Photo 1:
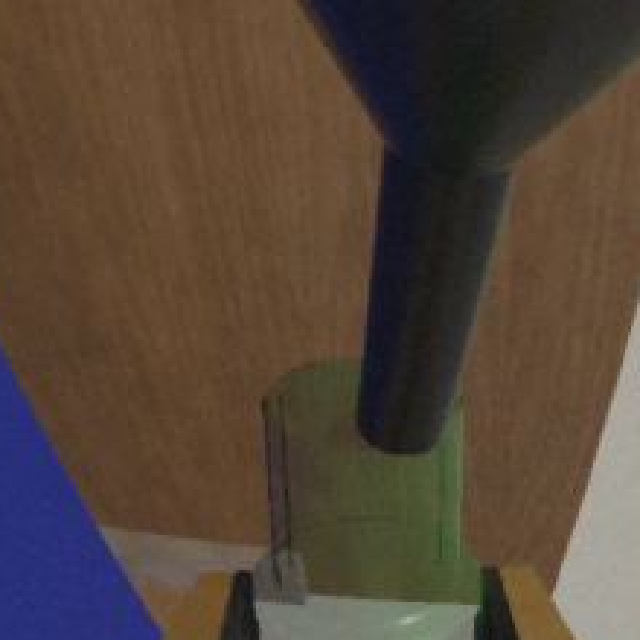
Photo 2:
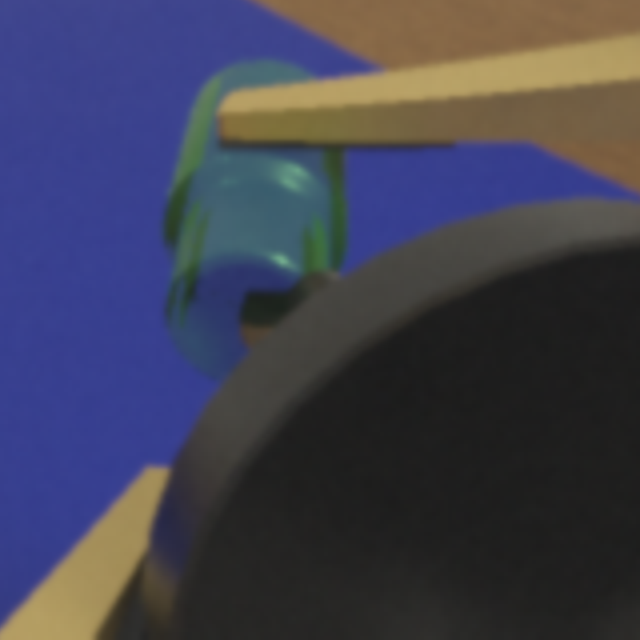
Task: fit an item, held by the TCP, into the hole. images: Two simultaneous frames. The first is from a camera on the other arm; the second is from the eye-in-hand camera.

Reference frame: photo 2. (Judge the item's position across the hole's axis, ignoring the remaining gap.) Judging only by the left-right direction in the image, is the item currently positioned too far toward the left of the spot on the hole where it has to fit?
No
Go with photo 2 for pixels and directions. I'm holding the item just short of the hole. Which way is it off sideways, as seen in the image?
Right.
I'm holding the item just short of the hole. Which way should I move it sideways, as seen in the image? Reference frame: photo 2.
Left.
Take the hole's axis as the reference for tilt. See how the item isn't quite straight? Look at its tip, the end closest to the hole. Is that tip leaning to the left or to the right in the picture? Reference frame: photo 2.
Left
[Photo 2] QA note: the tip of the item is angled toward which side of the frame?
Left
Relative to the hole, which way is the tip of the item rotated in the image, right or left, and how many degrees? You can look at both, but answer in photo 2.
Left, 14 degrees
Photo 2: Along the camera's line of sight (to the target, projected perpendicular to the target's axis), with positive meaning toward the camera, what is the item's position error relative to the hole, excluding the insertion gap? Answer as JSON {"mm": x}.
{"mm": 5}
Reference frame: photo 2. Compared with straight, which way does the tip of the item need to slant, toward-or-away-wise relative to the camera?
Toward the camera
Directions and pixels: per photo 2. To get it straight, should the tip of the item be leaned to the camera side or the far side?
Lean it 10° to the camera side.
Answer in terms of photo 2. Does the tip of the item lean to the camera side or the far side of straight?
It leans to the far side, by 10°.
